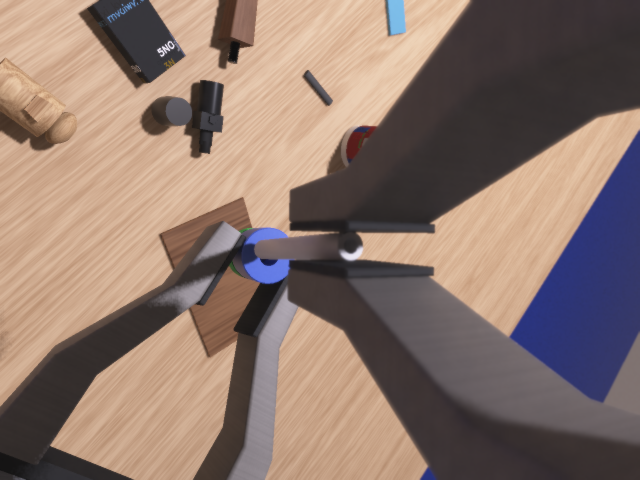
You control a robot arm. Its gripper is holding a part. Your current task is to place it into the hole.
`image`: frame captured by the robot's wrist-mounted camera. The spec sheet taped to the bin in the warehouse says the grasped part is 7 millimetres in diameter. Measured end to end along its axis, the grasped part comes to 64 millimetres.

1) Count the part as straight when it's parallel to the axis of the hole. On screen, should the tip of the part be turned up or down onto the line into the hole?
up
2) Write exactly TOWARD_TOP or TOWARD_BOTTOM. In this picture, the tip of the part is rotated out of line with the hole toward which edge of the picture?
TOWARD_BOTTOM
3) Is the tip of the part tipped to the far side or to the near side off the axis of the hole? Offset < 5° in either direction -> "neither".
neither
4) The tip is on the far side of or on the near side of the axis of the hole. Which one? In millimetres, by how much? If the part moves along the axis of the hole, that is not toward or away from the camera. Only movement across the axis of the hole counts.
near side, 4 mm
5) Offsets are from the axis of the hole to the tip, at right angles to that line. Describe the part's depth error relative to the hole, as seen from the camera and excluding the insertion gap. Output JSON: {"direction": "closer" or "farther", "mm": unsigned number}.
{"direction": "closer", "mm": 4}
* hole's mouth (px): x=269, y=255
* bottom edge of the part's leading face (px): x=262, y=259
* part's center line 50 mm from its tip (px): x=325, y=246
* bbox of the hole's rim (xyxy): [259, 245, 278, 265]
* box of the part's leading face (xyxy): [254, 239, 272, 259]
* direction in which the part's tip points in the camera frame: [-0.45, 0.02, 0.89]
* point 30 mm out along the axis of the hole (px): x=301, y=260
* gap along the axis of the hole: 5 mm
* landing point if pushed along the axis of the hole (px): x=259, y=249
